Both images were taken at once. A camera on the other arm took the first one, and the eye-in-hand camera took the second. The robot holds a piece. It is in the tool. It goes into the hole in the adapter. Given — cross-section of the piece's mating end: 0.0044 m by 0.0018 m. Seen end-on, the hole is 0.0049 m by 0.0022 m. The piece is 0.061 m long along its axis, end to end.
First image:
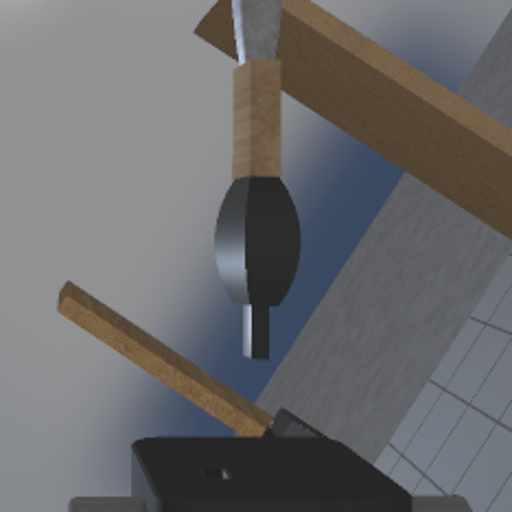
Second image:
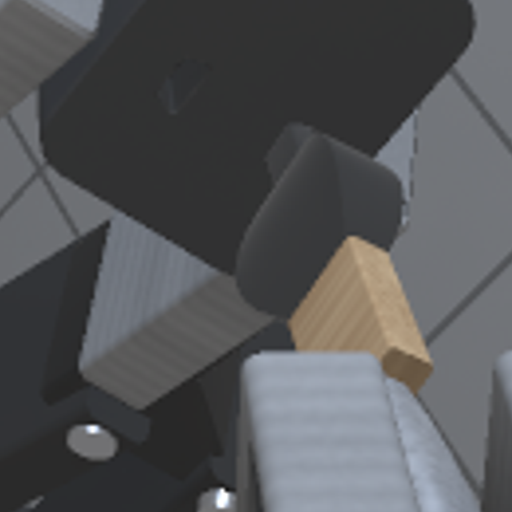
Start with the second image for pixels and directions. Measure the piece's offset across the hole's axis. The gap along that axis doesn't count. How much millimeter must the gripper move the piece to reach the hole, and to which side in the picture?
7 mm to the left

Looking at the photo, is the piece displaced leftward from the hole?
No

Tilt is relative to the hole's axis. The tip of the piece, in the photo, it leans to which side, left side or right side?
left

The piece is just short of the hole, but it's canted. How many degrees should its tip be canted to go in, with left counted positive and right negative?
-3°
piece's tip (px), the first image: (255, 357)
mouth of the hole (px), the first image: (215, 472)
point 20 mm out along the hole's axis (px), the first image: (212, 268)
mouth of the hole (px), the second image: (181, 84)
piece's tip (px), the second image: (286, 144)
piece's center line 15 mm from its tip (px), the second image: (327, 258)
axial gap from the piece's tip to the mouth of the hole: 11 mm
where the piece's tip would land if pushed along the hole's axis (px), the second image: (268, 73)
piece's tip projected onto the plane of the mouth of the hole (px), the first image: (256, 462)

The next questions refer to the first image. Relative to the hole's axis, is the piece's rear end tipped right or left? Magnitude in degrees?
1° right

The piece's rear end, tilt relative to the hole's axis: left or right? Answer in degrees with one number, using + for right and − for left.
1
